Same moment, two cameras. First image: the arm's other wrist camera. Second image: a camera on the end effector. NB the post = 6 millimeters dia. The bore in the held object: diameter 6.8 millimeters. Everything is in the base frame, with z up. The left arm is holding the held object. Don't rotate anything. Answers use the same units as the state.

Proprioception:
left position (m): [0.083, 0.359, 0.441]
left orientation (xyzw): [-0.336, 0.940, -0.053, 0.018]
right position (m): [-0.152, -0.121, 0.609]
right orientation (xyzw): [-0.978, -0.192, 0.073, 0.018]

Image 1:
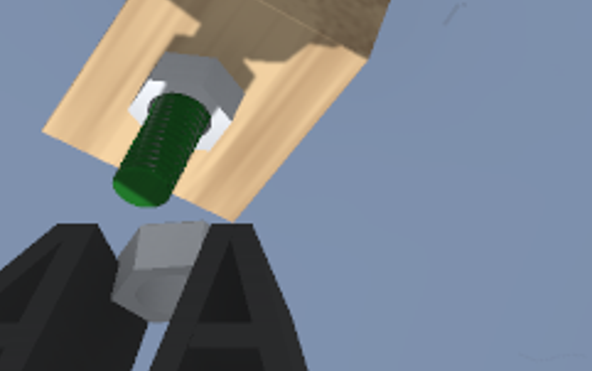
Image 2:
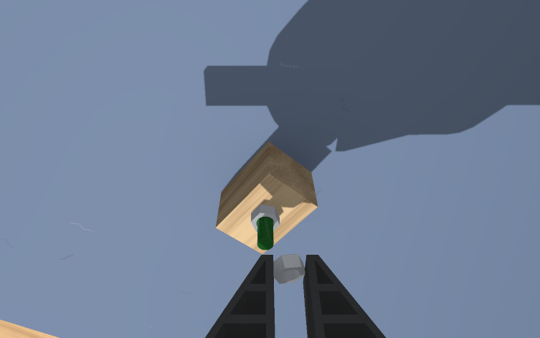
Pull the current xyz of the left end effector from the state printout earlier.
[0.083, 0.359, 0.441]

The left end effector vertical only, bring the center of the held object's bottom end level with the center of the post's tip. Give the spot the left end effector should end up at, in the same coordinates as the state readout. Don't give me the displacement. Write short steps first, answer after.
Now at [0.083, 0.359, 0.441]
Move by [0.000, 0.000, -0.008]
x: 0.083 + 0.000 = 0.083
y: 0.359 + 0.000 = 0.359
z: 0.441 - 0.008 = 0.433
Answer: [0.083, 0.359, 0.433]

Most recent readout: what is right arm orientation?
[-0.978, -0.192, 0.073, 0.018]
